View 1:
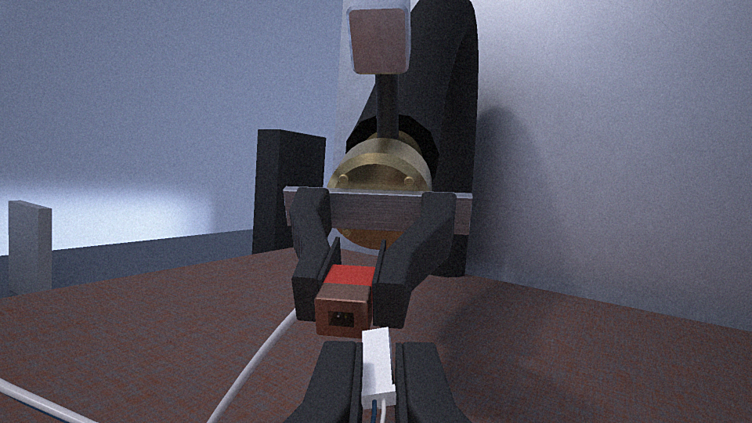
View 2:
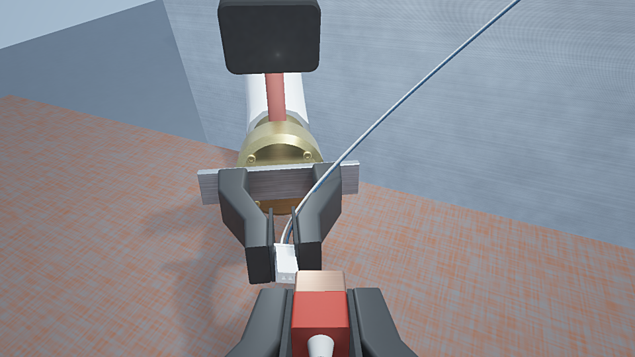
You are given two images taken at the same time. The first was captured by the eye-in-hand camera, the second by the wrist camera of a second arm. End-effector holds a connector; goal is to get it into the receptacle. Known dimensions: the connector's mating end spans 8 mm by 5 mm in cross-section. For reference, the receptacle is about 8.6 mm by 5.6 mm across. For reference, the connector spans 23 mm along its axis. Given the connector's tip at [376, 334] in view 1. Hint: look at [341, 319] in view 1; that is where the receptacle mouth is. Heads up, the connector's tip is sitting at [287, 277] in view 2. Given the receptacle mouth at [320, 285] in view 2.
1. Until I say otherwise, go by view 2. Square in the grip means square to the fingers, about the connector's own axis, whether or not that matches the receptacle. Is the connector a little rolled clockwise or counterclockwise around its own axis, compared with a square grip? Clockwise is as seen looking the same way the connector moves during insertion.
Counterclockwise
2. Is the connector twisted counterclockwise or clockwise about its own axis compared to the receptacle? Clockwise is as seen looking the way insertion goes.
Counterclockwise
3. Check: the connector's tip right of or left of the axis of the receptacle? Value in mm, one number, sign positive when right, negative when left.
-12.3
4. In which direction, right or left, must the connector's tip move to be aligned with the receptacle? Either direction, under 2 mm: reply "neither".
Right
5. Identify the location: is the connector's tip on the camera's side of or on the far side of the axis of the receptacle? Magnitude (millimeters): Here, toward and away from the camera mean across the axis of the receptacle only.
Far side, 1.8 mm
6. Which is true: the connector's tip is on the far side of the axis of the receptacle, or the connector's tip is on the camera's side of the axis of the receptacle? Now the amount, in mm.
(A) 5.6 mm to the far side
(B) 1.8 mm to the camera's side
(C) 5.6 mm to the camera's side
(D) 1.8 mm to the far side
D
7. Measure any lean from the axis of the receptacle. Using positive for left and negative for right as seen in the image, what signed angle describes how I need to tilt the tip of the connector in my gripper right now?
8°
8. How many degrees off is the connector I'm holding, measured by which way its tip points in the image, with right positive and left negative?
8°
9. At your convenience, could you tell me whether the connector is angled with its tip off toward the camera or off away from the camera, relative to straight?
Toward
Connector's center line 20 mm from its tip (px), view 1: [378, 391]
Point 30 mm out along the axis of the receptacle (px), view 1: [315, 388]
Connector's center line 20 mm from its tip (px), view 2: [284, 252]
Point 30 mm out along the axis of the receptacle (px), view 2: [319, 235]
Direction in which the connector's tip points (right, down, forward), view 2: [0.15, 0.25, -0.96]
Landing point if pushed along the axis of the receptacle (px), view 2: [286, 287]
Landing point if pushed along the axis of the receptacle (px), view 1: [378, 324]
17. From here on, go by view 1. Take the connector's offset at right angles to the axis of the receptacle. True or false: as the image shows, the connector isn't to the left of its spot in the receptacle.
True
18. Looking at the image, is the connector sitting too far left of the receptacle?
No
